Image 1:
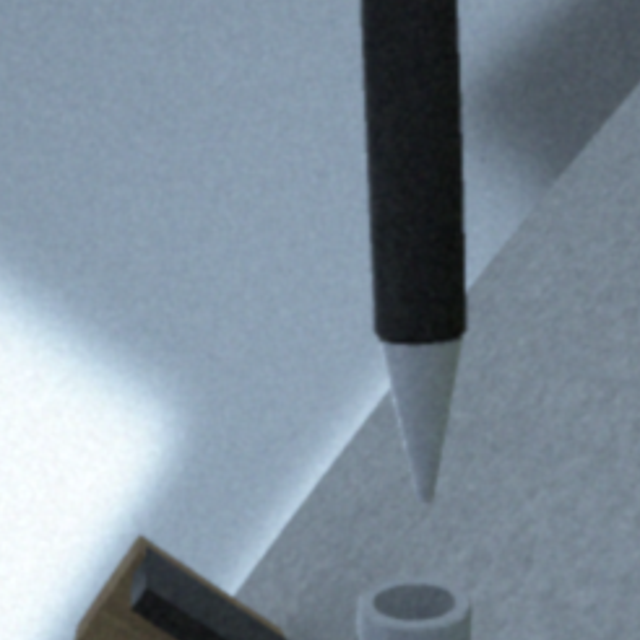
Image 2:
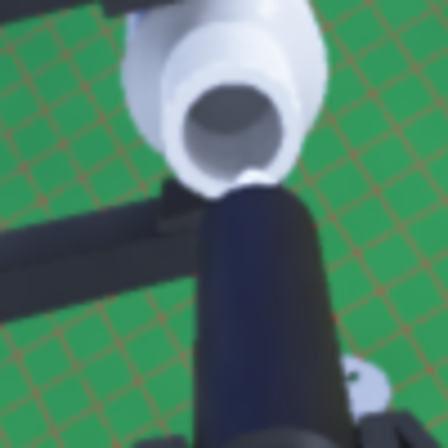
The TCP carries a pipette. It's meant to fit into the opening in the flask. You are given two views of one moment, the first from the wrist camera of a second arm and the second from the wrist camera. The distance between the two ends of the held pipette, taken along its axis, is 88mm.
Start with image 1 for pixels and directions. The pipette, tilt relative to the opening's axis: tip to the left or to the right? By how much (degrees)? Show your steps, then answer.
Tip at (425, 500)
50 mm back along its center line: (414, 135)
If it were straight, that would be at (422, 136)
The difference has a component of 8.5 px to the left
At about 7.91 px/mm, that's 8.5 / 7.91 = 1.1 mm
Its tail end leans asin(1.1 / 50) = 1° that way, so its tip points to the right
=> Right, 1°
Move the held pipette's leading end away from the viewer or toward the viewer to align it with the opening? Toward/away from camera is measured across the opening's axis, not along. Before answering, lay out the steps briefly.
Image 1: tip at (425, 500), opening at (414, 601)
Image 2: tip at (251, 179), opening at (232, 132)
Let g be the gap along the axis, d the offset away from image 1's camera, and s the offset to the right in image 1
s ≈ 1.6 mm
In image 1 it looks 14.2 mm out along the axis: 0.9 g + 0.44 d = 14.2
In image 2 it looks 1.5 mm across the axis (right is positive): 1.0 d + 0.06 s = 1.5
Solving: g = 15.1 mm, d = 1.4 mm
=> Toward
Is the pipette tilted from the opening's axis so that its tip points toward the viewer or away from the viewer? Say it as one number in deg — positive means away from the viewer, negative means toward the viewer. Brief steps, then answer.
If it were straight, the pipette would be seen about 71° from end-on
It's seen about 70° from end-on
Its tail end leans 71 - 70 = 1° toward the viewer, so its tip points away from the viewer
=> +1
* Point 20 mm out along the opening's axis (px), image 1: (413, 470)
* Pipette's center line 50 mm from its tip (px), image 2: (264, 329)
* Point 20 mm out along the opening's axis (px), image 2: (238, 179)
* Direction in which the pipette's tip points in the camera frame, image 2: [0.06, -0.42, 0.91]
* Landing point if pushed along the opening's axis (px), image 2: (246, 143)
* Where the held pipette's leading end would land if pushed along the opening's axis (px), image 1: (425, 597)
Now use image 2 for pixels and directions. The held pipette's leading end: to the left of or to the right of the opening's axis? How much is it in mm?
Right, 1.7 mm
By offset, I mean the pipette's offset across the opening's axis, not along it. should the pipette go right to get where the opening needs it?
no
